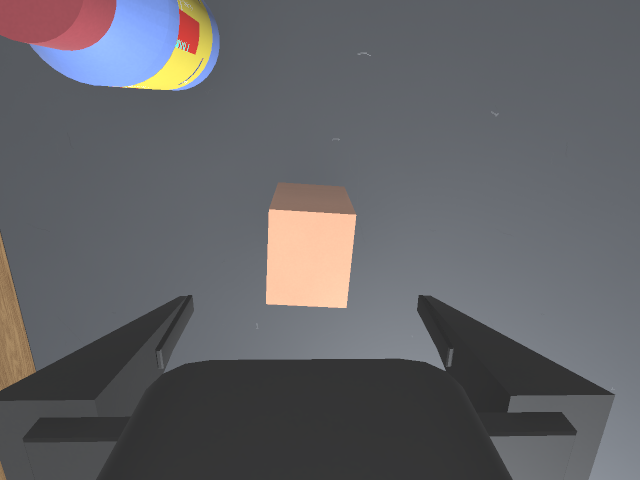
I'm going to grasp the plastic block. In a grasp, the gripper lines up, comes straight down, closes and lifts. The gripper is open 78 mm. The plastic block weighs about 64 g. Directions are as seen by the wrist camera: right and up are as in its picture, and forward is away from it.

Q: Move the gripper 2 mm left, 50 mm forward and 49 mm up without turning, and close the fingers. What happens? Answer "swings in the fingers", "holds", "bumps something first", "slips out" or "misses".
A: holds

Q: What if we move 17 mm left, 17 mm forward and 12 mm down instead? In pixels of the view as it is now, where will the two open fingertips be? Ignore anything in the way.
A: (163, 328) and (363, 327)

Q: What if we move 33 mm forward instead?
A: (218, 291) and (398, 291)
